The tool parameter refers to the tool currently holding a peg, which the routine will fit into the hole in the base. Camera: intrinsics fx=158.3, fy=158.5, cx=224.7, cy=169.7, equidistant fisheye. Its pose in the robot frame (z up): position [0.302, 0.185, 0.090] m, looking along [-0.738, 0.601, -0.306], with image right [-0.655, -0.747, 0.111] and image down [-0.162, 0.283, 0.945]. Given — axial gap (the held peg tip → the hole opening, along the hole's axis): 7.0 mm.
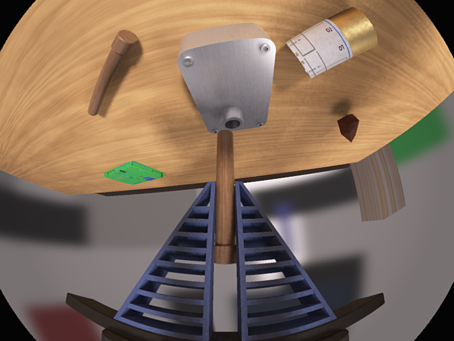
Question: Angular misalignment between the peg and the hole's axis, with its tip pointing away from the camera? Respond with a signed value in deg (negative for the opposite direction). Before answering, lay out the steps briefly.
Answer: If it were straight, the peg would be seen about 59° from end-on
It's seen about 52° from end-on
Its back end leans 59 - 52 = 7° towards the camera, so its tip points away from the camera
Answer: +7
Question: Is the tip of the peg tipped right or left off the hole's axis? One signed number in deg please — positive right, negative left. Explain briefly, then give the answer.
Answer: Tip at (225, 133)
50 mm back along its center line: (225, 215)
If it were straight, that would be at (235, 215)
The difference has a component of 9.5 px left
At about 1.94 px/mm, that's 9.5 / 1.94 = 4.9 mm
Its back end leans asin(4.9 / 50) = 6° that way, so its tip points right
Answer: +6
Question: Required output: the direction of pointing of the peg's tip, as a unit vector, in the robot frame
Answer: [-0.17, 0.00, -0.99]
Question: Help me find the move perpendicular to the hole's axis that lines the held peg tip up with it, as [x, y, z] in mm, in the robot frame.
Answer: [-4.6, -3.5, 0.0]
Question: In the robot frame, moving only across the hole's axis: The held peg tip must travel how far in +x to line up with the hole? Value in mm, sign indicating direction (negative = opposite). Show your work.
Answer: Move right ≈ 5.5 mm, along [-0.58, -0.81, 0.00]
Move away from the camera ≈ 1.7 mm, along [-0.81, 0.58, 0.00]
x: 5.5 × -0.58 + 1.7 × -0.81 = -4.6 mm
Answer: -4.6
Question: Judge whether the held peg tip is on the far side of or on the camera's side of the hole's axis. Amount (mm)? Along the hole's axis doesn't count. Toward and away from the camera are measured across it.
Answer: camera's side, 1.7 mm
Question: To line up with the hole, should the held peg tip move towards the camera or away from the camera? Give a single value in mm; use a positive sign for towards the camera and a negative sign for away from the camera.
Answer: -1.7
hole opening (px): (232, 124)
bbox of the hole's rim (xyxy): [224, 119, 240, 128]
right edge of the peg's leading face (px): (231, 132)
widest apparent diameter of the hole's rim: 16 px
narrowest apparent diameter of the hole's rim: 9 px
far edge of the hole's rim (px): (233, 128)
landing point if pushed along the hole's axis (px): (224, 124)
